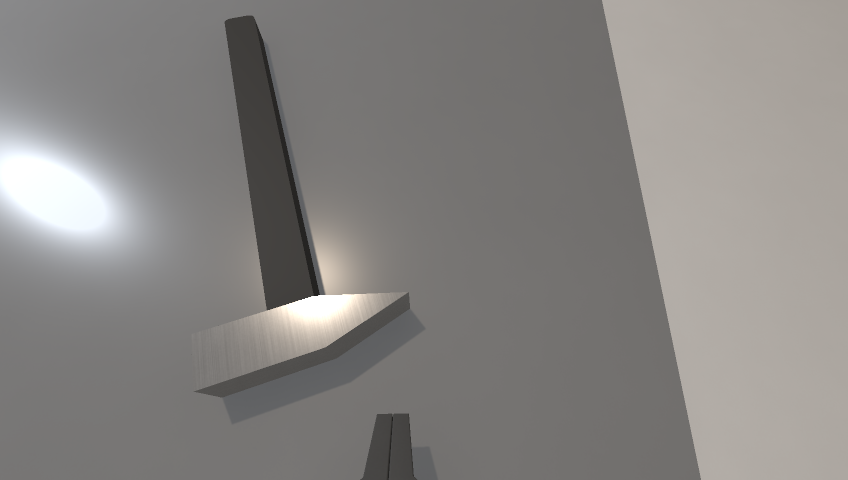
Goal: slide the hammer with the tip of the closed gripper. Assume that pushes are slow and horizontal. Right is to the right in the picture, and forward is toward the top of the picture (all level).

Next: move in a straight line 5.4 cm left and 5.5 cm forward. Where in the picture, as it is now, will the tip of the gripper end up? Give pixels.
(281, 294)

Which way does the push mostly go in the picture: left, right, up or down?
up

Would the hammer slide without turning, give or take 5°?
Yes

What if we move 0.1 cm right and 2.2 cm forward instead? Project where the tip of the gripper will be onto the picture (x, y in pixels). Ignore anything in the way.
(397, 370)
